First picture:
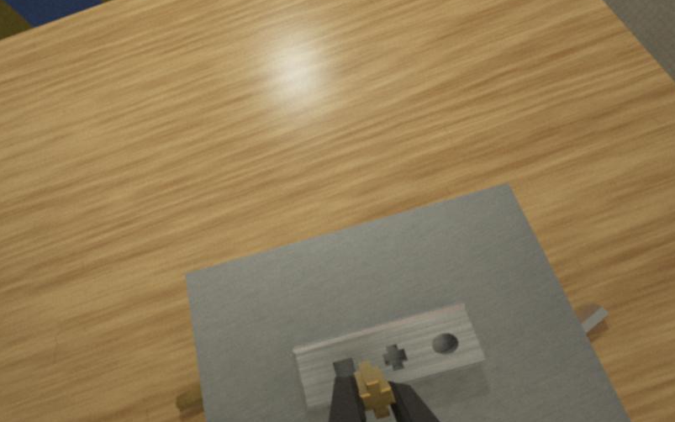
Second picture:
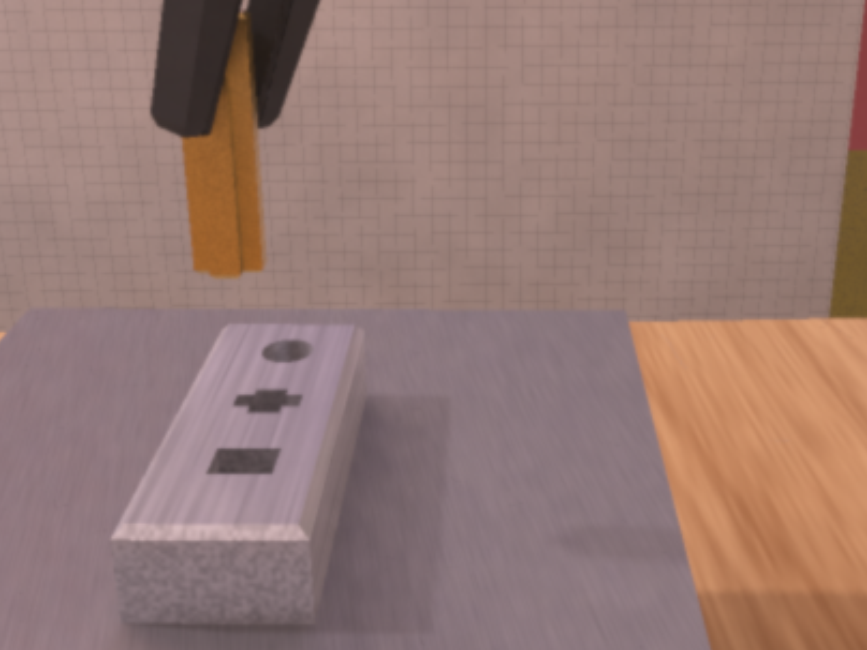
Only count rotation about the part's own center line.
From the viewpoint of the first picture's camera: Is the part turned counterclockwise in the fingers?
yes
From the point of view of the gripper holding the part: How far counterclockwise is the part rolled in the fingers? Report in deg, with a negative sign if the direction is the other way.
+21
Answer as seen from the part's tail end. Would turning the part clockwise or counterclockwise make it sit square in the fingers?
clockwise
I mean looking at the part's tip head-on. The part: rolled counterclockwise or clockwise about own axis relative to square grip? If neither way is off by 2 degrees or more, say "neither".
clockwise
